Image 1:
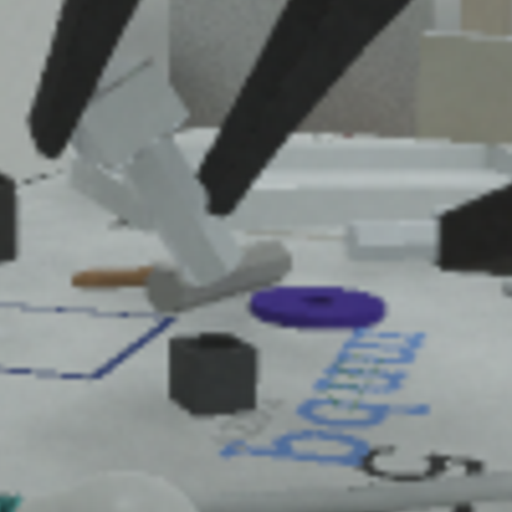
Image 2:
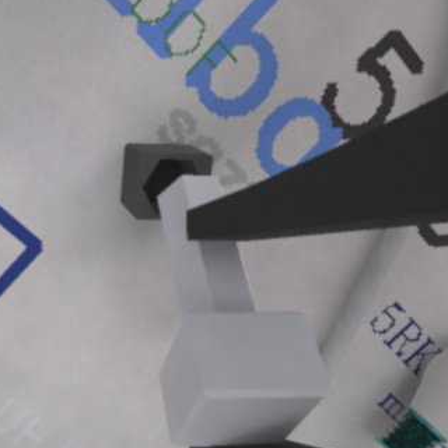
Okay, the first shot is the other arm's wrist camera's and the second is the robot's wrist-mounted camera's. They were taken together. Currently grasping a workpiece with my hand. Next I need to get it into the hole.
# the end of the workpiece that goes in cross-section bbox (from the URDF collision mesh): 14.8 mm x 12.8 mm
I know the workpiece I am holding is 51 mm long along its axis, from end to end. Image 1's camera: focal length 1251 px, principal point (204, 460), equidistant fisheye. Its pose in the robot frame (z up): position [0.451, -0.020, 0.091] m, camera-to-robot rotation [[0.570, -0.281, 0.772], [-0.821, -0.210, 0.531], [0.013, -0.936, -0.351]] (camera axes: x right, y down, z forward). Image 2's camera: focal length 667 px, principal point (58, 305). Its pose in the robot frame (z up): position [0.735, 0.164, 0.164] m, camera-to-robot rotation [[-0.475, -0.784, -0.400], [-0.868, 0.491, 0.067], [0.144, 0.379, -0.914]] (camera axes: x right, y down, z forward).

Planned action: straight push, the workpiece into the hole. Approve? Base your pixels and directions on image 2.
Not yet. Tilt the workpiece's rear end 3° right and 33° up in the image, pivoting on its tip. Shift the workpiece 2 mm right and 2 mm down in the image. Then push it straight in.
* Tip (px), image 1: (216, 269)
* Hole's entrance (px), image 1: (212, 343)
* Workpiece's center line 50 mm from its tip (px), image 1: (102, 88)
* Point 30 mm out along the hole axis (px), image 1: (214, 215)
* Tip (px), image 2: (191, 197)
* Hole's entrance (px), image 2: (173, 187)
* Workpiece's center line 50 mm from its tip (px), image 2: (245, 415)
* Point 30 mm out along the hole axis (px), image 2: (220, 220)
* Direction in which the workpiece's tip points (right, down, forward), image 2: [-0.07, -0.82, 0.57]
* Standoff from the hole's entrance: 17 mm
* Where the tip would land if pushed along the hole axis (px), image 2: (167, 181)
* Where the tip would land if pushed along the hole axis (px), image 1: (215, 341)
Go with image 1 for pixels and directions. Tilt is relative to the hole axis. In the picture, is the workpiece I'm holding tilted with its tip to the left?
No
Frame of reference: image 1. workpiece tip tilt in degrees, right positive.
30
